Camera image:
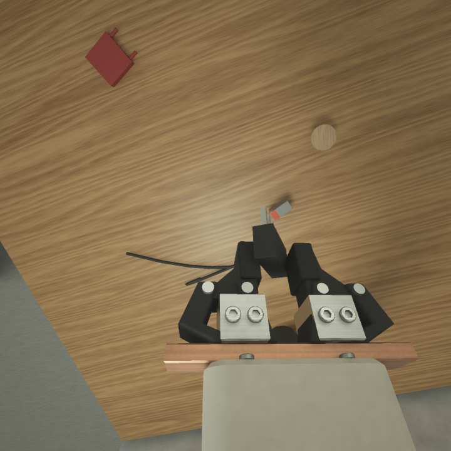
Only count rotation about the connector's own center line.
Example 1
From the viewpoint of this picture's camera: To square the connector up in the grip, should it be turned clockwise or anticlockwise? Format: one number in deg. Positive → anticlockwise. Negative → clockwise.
-26
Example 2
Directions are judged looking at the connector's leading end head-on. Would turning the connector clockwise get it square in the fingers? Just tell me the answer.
no
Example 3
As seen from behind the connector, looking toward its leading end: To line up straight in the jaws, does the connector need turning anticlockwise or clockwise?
clockwise
